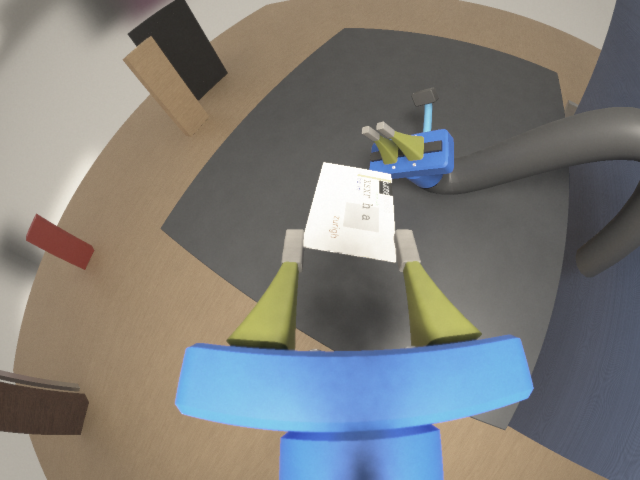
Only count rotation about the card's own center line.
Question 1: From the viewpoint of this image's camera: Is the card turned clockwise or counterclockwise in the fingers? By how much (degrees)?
6 deg clockwise

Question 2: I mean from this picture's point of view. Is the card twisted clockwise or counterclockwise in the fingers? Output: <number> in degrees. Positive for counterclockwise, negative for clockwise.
-6
